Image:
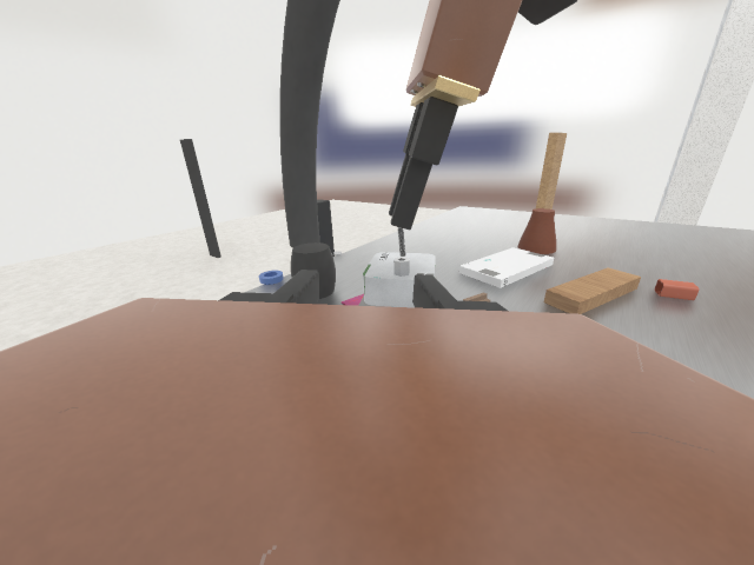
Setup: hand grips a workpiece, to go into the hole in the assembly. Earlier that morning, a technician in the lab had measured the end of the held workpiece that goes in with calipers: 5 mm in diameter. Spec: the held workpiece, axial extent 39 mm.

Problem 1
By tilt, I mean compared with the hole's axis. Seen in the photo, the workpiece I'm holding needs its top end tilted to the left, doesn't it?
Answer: No

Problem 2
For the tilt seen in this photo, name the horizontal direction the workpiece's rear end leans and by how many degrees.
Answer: Left, 5°
